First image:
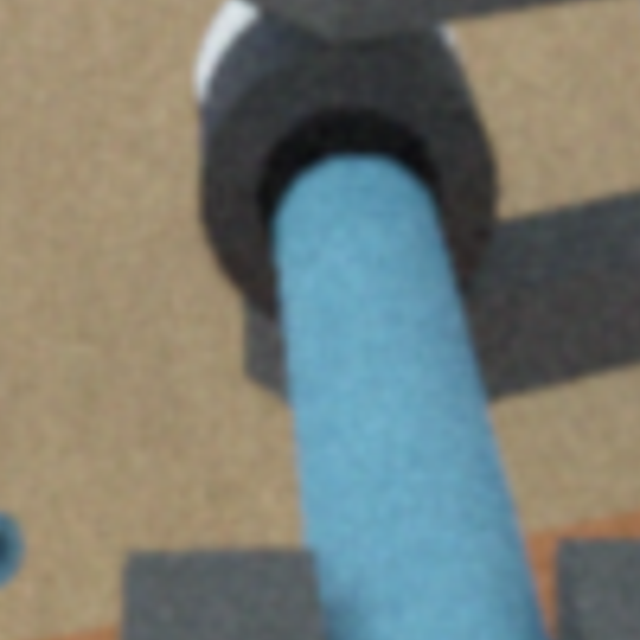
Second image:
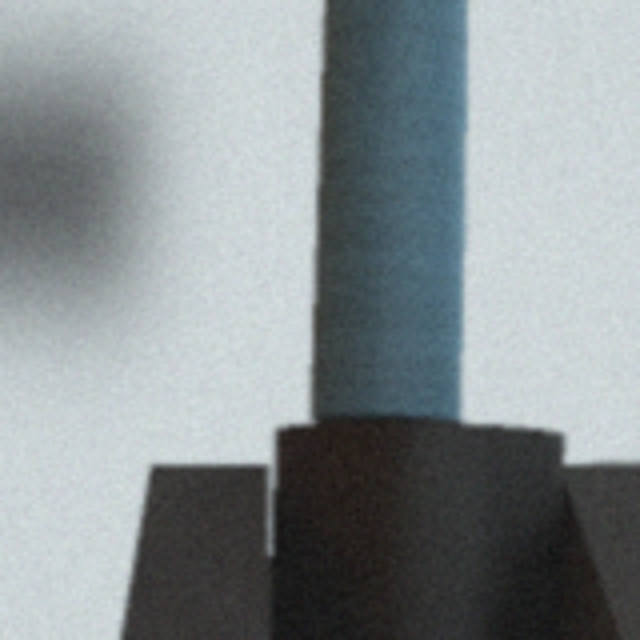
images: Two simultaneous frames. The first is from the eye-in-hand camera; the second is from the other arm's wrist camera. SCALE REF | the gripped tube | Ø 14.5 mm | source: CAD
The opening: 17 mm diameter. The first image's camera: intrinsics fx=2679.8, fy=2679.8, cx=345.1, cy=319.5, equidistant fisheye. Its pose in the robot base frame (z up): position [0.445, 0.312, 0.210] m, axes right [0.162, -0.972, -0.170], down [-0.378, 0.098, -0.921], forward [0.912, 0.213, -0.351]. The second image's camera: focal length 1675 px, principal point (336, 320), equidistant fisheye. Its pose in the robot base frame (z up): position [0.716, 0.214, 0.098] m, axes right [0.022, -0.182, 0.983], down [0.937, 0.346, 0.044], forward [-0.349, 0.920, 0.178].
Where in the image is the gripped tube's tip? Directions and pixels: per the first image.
(356, 235)
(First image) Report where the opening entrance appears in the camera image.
(349, 196)
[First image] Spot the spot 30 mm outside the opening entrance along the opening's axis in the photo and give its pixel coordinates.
(368, 307)
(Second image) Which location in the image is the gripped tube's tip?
(385, 420)
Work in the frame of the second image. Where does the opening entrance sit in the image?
(420, 433)
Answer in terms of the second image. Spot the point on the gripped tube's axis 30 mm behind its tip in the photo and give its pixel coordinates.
(393, 114)
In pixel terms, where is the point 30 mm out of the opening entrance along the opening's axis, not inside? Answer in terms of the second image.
(425, 127)
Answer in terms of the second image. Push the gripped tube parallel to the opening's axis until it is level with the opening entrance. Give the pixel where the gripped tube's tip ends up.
(385, 432)
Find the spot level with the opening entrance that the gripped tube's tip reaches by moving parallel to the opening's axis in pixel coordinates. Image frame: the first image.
(356, 231)
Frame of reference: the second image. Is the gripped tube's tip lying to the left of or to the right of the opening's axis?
left
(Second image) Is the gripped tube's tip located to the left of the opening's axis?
yes
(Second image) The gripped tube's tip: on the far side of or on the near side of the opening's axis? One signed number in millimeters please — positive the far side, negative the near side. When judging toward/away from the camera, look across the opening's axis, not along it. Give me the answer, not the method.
-0.8
